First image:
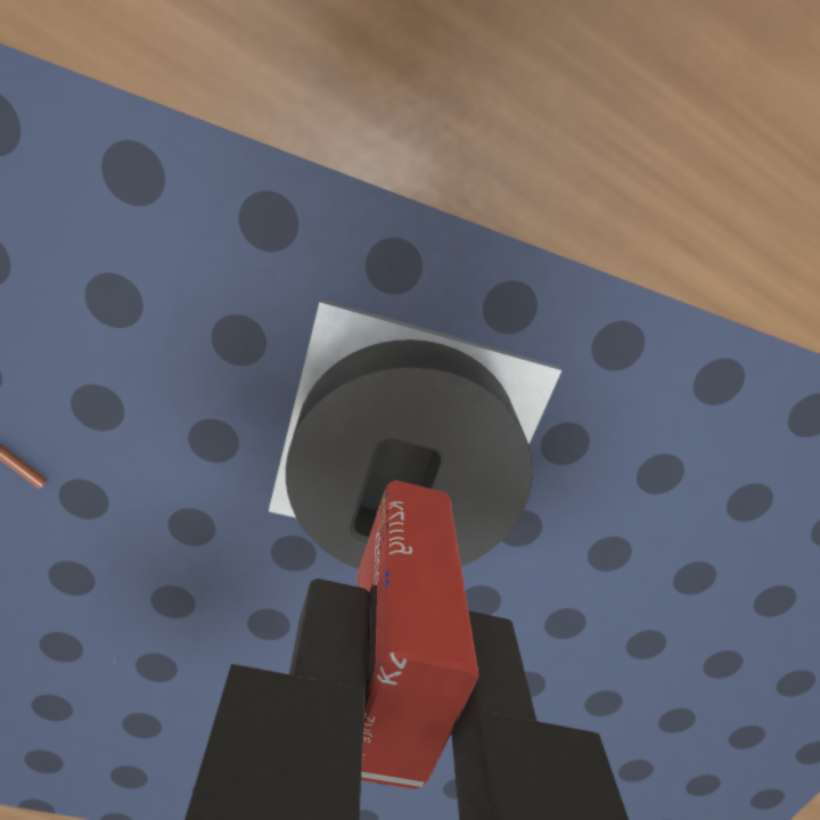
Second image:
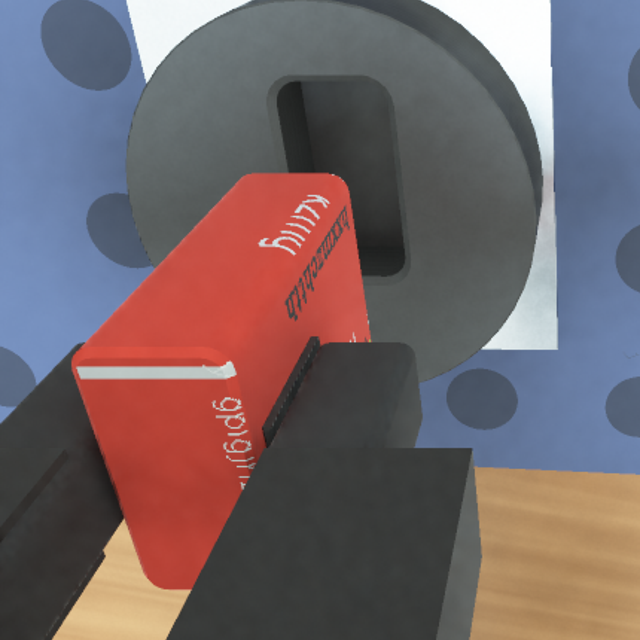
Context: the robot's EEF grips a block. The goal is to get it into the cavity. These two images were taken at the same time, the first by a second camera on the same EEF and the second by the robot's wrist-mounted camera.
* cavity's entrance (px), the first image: [396, 496]
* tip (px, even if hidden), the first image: [402, 537]
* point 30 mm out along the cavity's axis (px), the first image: [397, 558]
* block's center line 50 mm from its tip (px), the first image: [406, 690]
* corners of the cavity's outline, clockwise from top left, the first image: [381, 439], [445, 455], [409, 548], [350, 535]
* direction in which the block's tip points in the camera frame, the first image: [-0.03, -0.42, 0.91]
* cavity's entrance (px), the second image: [342, 186]
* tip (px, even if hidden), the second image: [310, 274]
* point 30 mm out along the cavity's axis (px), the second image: [299, 245]
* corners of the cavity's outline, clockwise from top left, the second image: [270, 82], [383, 83], [406, 279], [304, 279]
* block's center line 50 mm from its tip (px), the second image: [208, 442]
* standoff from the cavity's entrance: 0.028 m
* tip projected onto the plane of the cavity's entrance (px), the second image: [348, 216]
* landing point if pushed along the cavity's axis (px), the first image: [400, 481]
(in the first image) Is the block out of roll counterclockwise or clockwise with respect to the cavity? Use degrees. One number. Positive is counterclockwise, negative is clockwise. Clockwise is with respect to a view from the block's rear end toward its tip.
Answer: 0
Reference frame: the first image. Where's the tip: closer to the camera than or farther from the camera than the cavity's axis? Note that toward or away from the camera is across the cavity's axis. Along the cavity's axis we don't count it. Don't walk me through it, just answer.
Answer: closer
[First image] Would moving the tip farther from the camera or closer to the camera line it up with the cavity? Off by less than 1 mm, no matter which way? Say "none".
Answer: farther
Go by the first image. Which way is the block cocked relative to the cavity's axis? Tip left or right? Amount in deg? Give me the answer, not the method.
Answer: 0 deg
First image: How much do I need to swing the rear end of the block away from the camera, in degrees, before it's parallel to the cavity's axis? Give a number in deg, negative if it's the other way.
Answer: 1
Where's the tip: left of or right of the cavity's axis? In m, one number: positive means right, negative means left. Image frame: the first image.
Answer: 0.001
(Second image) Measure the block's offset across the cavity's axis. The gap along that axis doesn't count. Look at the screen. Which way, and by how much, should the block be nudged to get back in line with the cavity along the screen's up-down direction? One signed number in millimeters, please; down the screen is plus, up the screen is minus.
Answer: -6 mm
